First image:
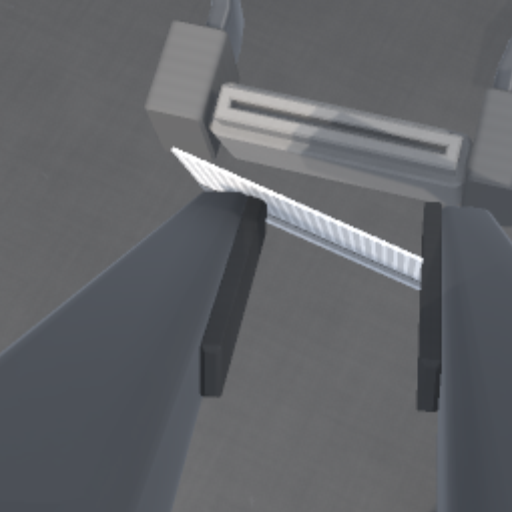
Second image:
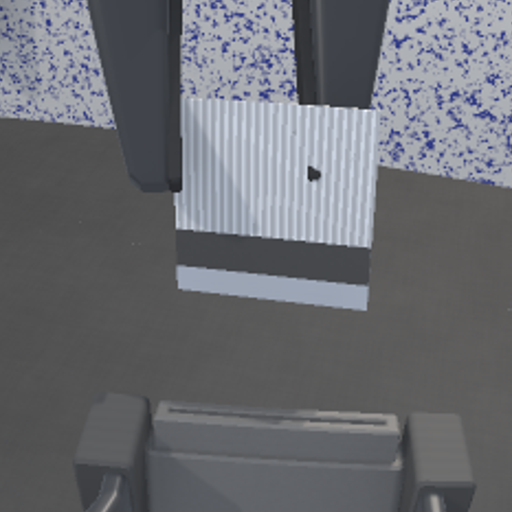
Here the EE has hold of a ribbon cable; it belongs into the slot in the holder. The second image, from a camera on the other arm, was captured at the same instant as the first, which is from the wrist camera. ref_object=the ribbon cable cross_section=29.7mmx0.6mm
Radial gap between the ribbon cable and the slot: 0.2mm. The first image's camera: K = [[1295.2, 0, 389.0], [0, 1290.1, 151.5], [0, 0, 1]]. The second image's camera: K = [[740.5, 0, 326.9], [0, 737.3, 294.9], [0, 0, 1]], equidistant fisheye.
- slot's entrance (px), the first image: [337, 126]
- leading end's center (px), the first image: [317, 242]
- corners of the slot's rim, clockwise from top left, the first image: [232, 99], [445, 145], [443, 153], [230, 106]
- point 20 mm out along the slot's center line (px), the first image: [324, 92]
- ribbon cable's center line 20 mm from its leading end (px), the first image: [307, 219]
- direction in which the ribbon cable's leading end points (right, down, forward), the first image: [0.00, 0.19, 0.98]
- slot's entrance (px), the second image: [277, 416]
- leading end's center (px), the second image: [270, 298]
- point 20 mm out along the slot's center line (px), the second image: [285, 284]
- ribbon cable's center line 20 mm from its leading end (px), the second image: [272, 172]
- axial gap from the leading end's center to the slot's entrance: 10 mm
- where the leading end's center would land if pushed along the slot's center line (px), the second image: [266, 356]
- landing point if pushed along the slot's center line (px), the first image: [324, 251]
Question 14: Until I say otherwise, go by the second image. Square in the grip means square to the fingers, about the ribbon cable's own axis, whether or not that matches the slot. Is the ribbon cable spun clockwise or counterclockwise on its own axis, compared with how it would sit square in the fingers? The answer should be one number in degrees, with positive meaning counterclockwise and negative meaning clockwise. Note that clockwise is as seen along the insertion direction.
-20.4
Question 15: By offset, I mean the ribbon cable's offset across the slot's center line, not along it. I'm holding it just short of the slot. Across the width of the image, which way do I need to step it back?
To the right.
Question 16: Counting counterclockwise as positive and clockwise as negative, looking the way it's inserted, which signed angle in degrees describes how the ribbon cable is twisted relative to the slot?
-11.1°
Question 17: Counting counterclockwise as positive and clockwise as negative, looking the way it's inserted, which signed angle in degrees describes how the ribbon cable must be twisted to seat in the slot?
11.1°
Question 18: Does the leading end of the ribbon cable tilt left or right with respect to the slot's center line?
right
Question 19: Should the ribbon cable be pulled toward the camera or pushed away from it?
pulled
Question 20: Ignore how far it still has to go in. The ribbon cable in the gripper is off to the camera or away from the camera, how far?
Away from the camera, 17 mm.
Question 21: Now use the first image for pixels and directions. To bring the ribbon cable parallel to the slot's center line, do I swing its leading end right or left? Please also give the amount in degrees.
2.2° right
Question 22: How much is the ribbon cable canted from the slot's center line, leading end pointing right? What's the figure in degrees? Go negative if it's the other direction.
-2.2
